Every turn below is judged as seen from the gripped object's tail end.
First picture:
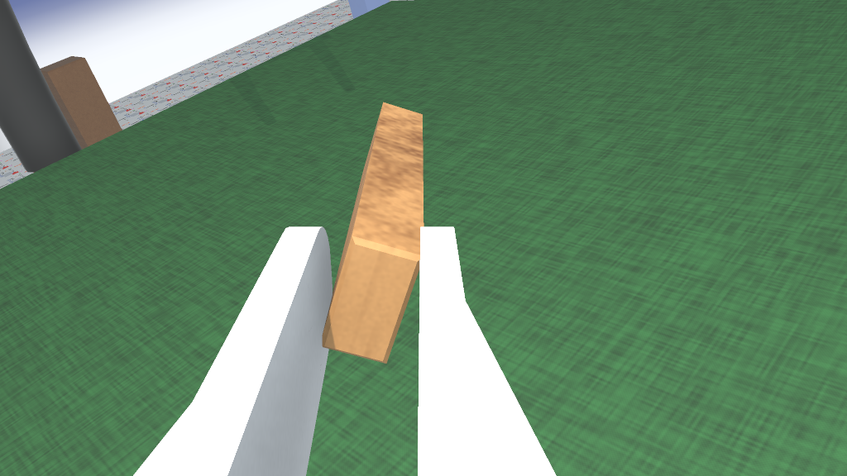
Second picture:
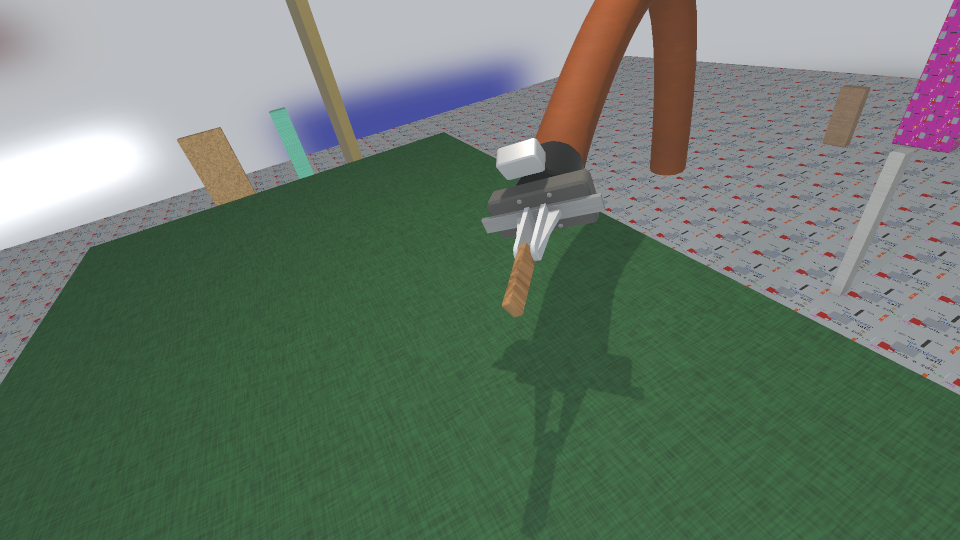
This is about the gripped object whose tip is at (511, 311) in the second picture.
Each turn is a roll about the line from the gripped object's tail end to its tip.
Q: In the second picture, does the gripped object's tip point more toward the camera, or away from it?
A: Toward
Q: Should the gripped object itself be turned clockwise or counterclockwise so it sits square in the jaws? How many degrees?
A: Counterclockwise, 17°
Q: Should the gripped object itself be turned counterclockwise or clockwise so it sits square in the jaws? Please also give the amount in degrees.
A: Counterclockwise, 17°
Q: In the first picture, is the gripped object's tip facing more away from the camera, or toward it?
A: Away
